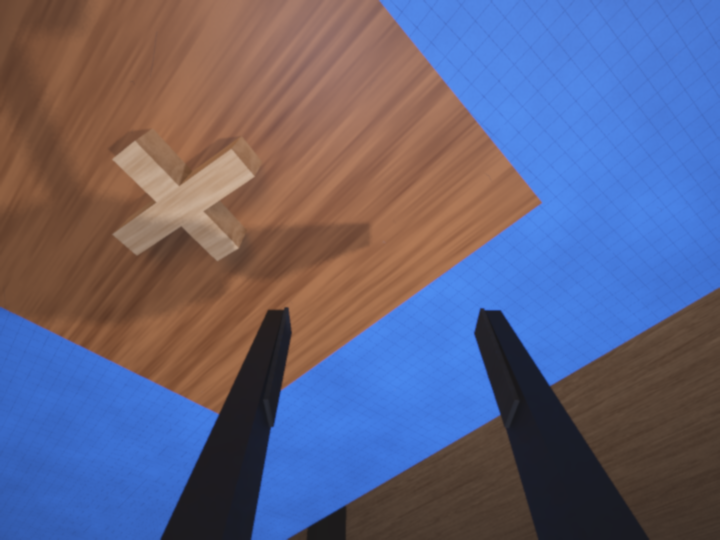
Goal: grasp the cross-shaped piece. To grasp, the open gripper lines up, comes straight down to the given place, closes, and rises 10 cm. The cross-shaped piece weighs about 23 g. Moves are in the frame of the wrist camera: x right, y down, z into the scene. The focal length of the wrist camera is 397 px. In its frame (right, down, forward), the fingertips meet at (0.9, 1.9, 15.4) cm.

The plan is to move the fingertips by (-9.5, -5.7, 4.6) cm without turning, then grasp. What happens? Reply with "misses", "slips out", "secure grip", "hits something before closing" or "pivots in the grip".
secure grip

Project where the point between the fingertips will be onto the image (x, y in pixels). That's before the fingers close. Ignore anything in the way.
(190, 195)
